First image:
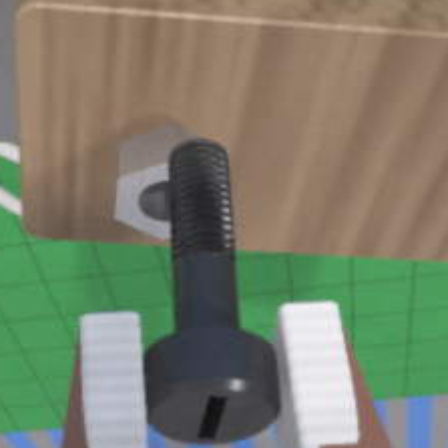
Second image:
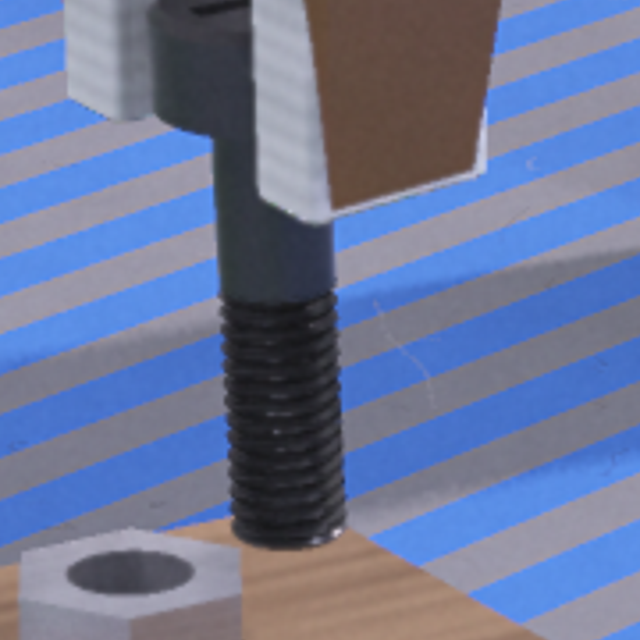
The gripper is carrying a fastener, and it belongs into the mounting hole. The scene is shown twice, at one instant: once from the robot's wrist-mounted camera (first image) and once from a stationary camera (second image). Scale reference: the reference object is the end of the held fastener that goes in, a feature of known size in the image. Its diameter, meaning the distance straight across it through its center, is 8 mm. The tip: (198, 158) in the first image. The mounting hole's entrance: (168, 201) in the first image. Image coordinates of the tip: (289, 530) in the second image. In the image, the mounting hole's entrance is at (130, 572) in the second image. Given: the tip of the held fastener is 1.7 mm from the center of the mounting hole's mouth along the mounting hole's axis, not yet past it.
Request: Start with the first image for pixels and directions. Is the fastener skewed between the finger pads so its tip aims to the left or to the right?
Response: Right
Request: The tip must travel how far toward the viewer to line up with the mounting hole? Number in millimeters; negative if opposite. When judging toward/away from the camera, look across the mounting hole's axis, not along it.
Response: -10.2
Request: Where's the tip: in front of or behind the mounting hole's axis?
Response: In front
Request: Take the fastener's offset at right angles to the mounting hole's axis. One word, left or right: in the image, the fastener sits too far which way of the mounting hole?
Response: right
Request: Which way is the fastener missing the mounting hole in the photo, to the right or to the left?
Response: It's missing it to the right.
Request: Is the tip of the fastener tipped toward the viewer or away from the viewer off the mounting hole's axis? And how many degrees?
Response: 2 deg toward
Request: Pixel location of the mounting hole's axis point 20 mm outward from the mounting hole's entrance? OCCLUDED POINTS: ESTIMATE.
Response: (170, 319)
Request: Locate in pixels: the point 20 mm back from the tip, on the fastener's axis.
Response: (204, 285)
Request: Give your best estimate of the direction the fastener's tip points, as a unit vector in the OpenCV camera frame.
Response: [-0.01, -0.85, 0.52]
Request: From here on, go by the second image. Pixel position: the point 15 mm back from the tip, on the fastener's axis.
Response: (279, 322)
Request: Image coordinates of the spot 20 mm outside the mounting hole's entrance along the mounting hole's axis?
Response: (121, 289)
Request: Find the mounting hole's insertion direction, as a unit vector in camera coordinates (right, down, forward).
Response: [-0.04, 0.92, 0.40]
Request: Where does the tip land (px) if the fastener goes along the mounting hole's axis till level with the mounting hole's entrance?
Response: (289, 554)
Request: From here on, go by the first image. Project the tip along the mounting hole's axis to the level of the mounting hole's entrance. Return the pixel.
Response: (197, 148)
